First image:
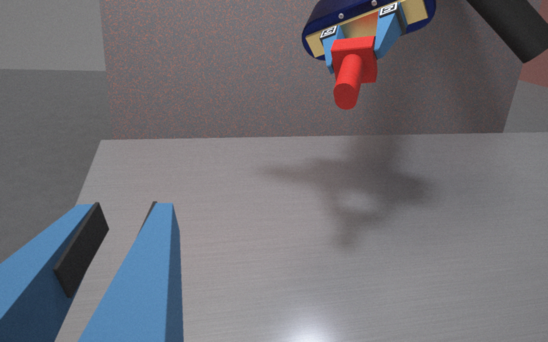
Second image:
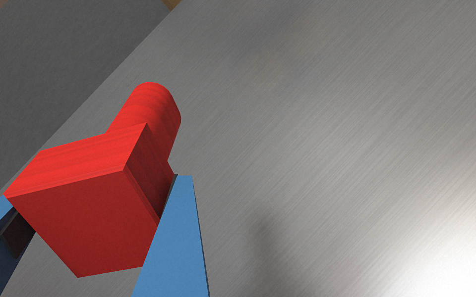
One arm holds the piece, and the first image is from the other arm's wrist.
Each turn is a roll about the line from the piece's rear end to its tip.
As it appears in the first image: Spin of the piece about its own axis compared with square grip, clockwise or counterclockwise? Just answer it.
clockwise
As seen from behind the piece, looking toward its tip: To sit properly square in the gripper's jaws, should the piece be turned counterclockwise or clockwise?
clockwise
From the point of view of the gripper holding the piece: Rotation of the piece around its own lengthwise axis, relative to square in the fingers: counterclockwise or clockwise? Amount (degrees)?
counterclockwise, 14°
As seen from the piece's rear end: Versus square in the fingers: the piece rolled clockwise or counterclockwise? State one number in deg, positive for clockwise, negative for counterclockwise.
-14
